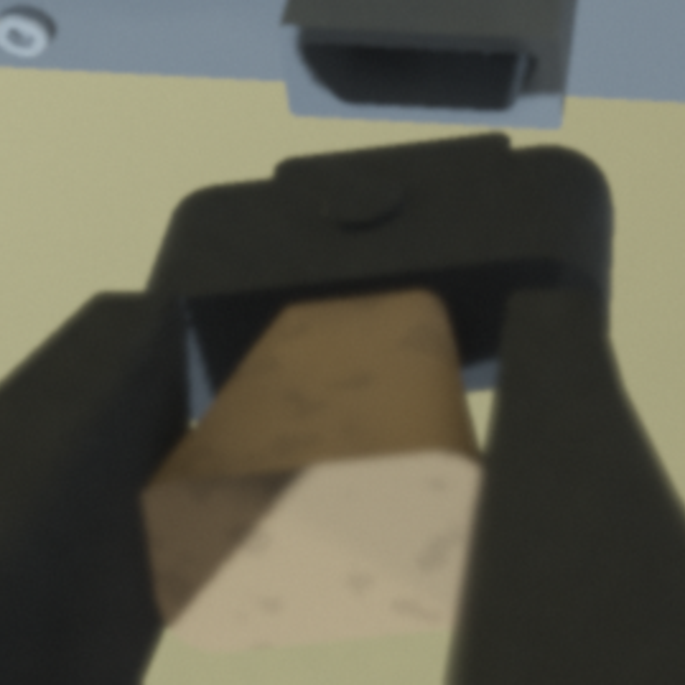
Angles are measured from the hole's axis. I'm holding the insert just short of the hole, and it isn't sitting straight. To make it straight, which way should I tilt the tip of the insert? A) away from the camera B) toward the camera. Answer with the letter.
B

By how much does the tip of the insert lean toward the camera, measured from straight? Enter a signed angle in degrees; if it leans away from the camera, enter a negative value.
-14.5°

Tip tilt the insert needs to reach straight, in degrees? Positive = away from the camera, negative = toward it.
-14.5°

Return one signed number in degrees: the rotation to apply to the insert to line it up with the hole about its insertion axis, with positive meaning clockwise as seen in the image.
9.6

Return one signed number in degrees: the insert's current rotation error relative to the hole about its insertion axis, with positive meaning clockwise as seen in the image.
-9.6
